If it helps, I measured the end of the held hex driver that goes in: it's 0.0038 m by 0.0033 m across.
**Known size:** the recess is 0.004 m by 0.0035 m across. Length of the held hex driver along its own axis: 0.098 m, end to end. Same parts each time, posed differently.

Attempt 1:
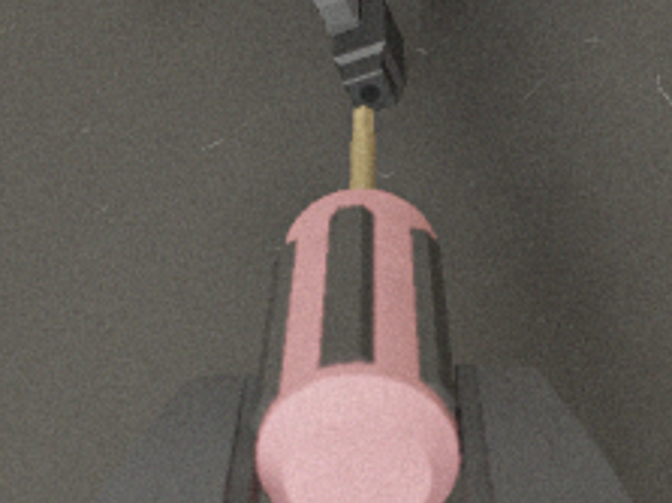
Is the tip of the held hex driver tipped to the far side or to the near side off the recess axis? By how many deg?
far side, 14 degrees

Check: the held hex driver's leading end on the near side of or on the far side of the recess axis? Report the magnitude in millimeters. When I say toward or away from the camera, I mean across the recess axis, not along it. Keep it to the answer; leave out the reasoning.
near side, 3.0 mm

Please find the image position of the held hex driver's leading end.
[363, 115]

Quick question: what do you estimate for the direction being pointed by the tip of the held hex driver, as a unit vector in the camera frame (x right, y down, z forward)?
[-0.01, -0.40, 0.92]

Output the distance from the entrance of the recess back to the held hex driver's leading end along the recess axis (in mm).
10.6 mm

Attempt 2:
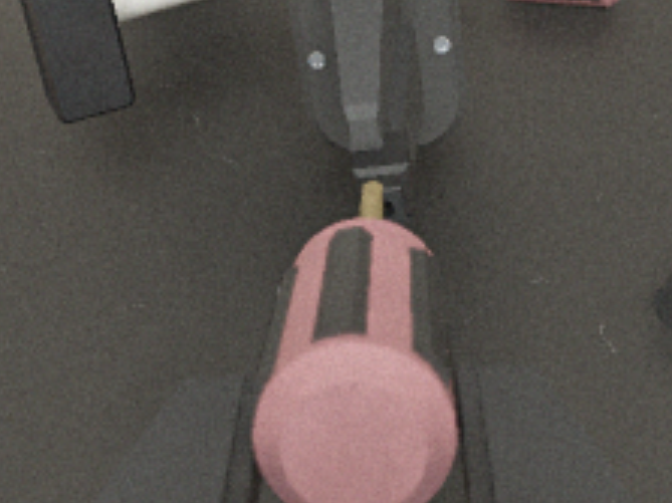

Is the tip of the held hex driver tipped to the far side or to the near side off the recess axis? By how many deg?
far side, 10 degrees

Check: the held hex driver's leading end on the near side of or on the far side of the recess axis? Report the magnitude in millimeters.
near side, 4.8 mm

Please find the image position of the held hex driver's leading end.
[373, 190]

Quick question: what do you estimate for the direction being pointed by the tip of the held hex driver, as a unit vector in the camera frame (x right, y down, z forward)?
[0.01, -0.24, 0.97]

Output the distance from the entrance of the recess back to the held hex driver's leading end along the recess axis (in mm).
2.0 mm

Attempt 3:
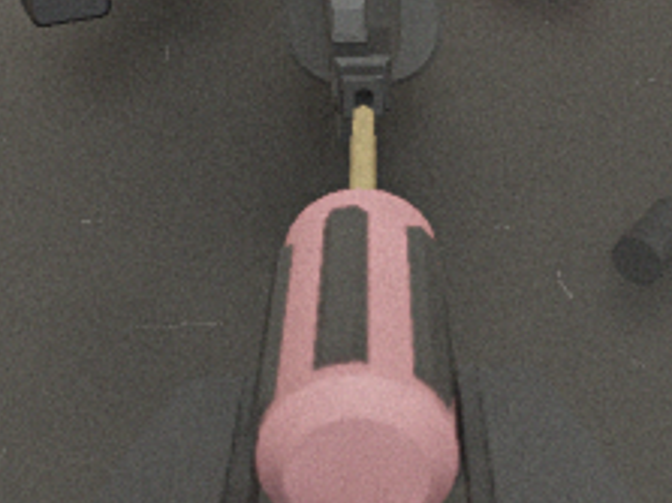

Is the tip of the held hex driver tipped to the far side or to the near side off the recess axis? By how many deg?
0 degrees

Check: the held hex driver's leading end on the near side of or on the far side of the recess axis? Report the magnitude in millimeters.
0.0 mm

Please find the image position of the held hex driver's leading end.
[363, 115]

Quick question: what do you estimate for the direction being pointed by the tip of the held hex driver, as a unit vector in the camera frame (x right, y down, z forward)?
[-0.01, -0.40, 0.92]

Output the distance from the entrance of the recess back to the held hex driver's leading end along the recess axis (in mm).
8.2 mm

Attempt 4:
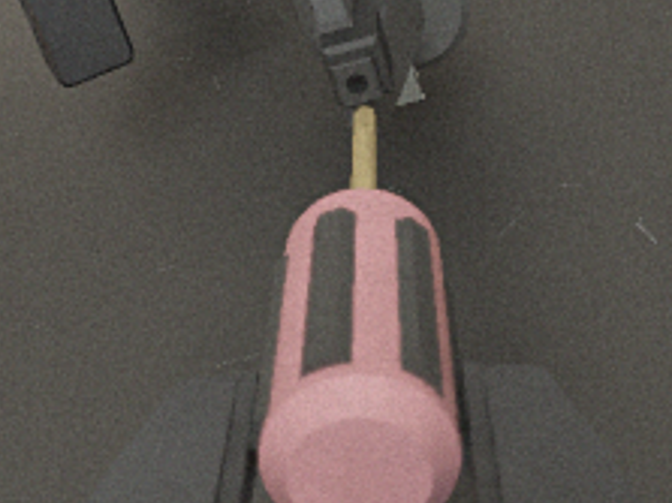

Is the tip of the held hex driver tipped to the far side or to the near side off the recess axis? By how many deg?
0 degrees

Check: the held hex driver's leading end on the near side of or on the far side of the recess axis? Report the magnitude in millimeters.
far side, 5.6 mm

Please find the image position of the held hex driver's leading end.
[365, 115]

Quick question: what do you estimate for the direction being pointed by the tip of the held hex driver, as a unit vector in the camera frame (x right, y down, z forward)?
[-0.01, -0.40, 0.92]

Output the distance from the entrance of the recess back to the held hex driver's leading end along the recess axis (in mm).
0.2 mm

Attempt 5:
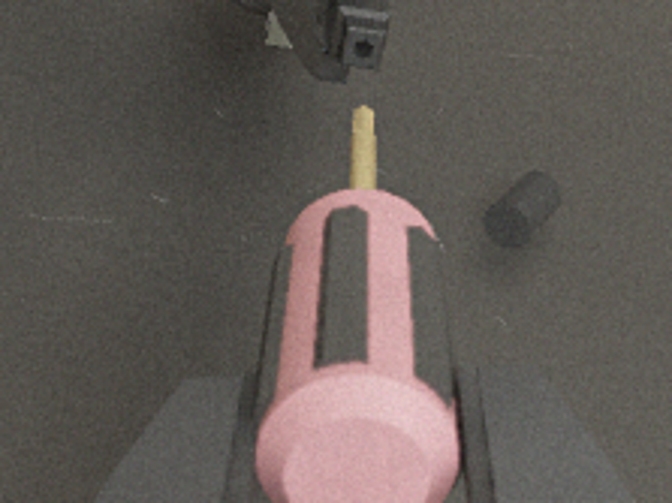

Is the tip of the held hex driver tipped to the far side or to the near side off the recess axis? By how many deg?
far side, 5 degrees

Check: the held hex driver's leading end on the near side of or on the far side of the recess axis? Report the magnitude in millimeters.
far side, 1.0 mm

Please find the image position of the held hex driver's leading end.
[363, 115]

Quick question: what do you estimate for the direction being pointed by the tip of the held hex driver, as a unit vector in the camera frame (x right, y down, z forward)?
[-0.01, -0.40, 0.92]

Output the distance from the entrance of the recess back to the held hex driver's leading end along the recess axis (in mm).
24.9 mm

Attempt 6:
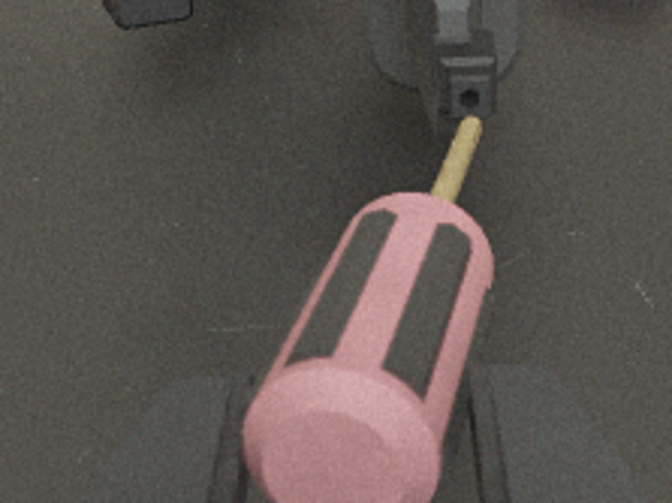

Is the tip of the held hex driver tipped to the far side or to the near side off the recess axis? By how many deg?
far side, 2 degrees

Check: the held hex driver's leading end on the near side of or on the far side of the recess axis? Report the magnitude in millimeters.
far side, 1.1 mm

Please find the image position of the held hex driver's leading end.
[471, 125]

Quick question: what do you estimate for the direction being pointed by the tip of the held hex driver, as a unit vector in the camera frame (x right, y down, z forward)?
[0.20, -0.38, 0.90]

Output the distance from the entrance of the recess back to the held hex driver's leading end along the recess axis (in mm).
10.1 mm

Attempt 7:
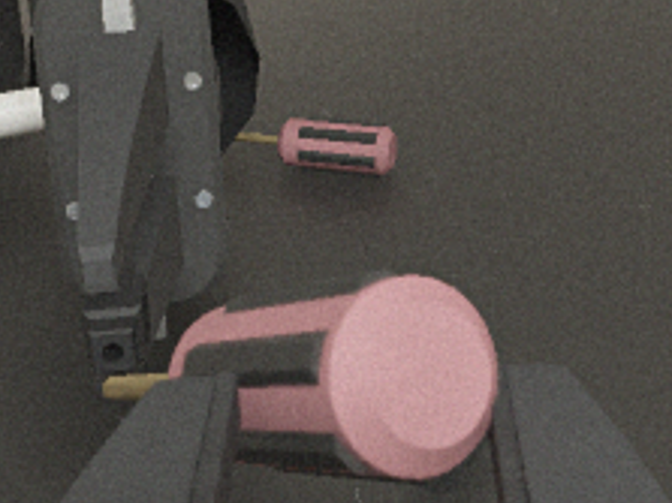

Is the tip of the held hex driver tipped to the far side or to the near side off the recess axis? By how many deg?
far side, 29 degrees

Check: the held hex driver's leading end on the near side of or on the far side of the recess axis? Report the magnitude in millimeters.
far side, 1.8 mm

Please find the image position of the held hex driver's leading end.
[112, 388]

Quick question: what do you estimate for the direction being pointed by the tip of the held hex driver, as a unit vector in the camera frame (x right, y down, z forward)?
[-0.52, 0.17, 0.84]

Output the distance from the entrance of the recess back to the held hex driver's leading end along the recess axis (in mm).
9.9 mm

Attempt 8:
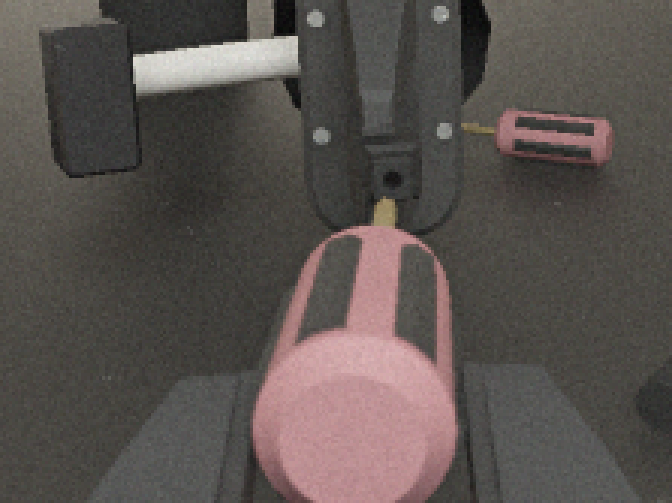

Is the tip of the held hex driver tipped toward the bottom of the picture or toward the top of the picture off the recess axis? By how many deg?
0 degrees

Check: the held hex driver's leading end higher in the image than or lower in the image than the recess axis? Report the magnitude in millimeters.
lower, 2.3 mm

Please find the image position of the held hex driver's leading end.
[386, 207]

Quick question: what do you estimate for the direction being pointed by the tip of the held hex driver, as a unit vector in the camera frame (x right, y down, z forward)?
[0.03, -0.20, 0.98]

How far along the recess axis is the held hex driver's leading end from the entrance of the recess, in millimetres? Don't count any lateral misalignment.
Hard to tell from nearly end-on: roughly 3 to 27 mm. A look from the side would help.
